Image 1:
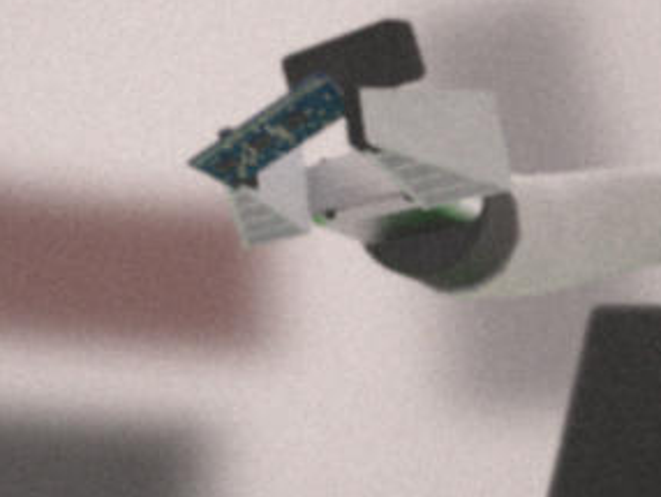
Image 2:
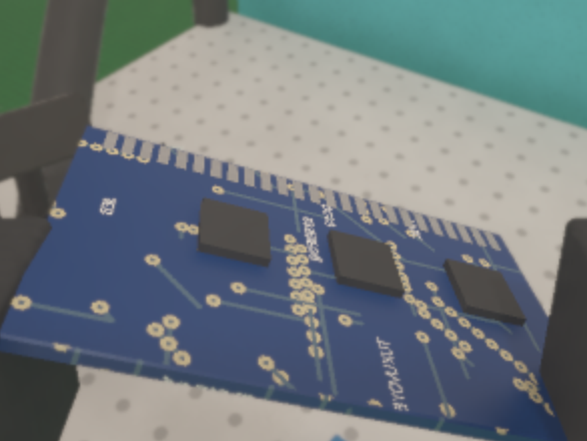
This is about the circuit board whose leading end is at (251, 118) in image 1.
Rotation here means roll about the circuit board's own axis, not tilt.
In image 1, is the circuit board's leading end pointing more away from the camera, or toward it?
toward
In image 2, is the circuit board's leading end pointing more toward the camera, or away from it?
away
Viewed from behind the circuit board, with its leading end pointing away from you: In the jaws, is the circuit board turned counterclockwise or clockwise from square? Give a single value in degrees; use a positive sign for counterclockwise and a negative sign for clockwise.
-21
